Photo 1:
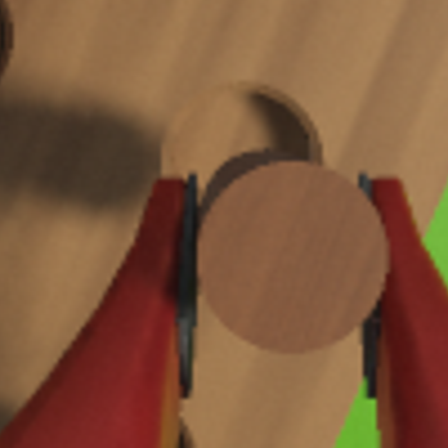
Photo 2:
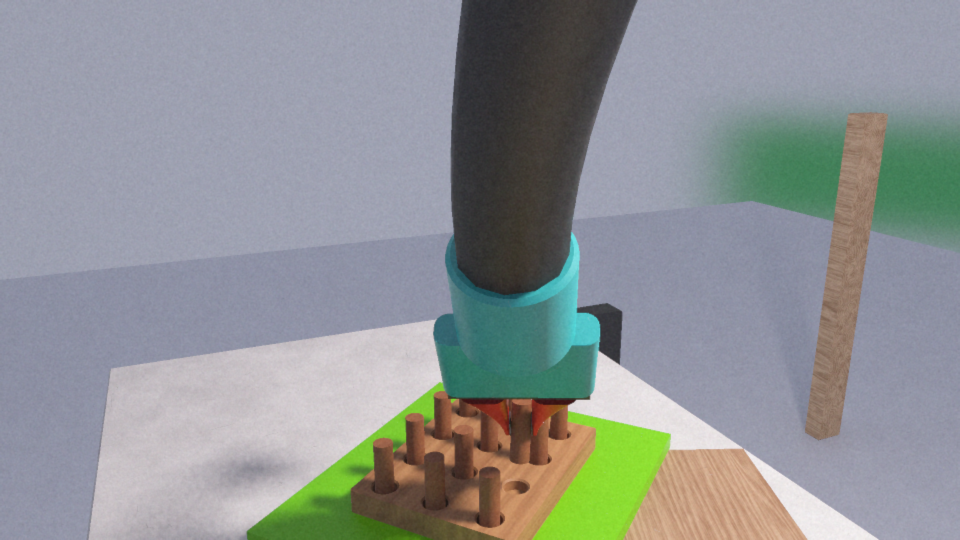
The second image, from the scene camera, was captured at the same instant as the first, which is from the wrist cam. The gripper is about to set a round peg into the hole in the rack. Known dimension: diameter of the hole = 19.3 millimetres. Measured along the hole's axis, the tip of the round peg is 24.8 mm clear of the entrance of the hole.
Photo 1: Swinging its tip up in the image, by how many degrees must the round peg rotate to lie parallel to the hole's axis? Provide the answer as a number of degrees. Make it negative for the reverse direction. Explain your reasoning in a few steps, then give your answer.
Tip at [264, 213]
30 mm back along its center line: [279, 237]
If it were straight, that would be at [269, 267]
The difference has a component of 29.5 px up in the image
At about 10.82 px/mm, that's 29.5 / 10.82 = 2.7 mm
Its tail end leans asin(2.7 / 30) = 5° that way, so its tip points down in the image
=> 5

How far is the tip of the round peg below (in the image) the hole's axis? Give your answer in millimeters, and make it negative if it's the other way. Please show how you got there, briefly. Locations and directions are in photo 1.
Tip at [264, 213], hole at [242, 163]
Gap along the axis ≈ 24.8 mm
Pushed straight in, it lands at [261, 183]
Its miss has a component of 20.7 px down in the image
Scale that way ≈ 7.35 px/mm
Offset = 20.7 / 7.35 = 2.8 mm
=> 2.8

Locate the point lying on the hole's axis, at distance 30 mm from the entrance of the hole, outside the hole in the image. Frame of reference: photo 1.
[241, 196]

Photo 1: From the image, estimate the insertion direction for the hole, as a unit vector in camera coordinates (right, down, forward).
[-0.03, -0.08, 1.00]

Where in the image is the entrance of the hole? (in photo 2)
[515, 486]

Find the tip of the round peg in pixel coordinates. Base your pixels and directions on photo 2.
[519, 459]

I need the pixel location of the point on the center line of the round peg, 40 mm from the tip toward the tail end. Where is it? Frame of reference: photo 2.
[521, 409]

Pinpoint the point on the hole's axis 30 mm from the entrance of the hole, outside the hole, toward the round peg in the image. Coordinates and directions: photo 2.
[516, 451]

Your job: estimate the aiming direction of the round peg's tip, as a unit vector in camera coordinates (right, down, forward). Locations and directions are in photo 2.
[-0.03, 0.98, 0.20]

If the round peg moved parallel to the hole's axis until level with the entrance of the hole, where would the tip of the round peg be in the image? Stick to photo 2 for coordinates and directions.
[519, 488]

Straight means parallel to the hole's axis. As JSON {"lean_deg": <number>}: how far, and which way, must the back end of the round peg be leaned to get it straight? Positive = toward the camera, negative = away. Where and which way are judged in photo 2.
{"lean_deg": 5}

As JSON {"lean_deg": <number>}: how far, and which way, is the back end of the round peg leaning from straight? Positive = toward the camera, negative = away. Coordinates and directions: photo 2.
{"lean_deg": -5}
